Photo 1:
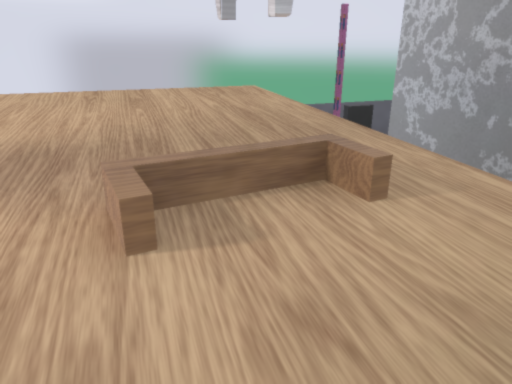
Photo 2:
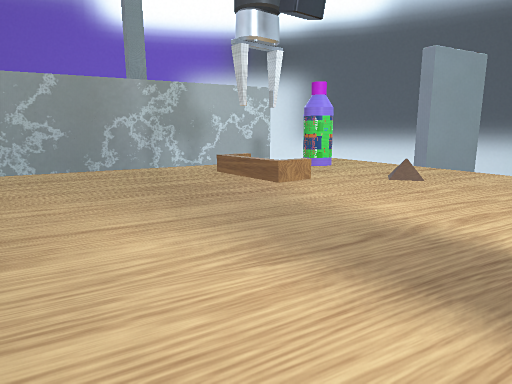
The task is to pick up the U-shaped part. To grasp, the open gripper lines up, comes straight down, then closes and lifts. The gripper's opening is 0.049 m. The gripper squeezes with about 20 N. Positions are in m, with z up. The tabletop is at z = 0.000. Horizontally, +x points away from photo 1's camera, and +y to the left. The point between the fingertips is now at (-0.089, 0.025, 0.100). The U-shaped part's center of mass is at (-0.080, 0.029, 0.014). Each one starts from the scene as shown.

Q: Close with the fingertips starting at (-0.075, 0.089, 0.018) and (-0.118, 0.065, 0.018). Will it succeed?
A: Yes

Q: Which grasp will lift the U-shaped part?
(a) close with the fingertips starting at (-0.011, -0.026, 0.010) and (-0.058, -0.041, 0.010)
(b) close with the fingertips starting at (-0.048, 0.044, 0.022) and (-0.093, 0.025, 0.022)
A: (b)

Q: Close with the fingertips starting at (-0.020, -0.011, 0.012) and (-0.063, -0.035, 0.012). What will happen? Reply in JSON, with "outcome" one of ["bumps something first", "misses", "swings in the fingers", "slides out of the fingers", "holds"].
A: {"outcome": "bumps something first"}

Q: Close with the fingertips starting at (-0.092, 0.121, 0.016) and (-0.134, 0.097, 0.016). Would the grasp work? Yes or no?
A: No

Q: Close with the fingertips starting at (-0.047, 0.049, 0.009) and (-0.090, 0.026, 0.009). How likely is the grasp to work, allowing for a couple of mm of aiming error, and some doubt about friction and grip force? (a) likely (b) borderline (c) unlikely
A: a
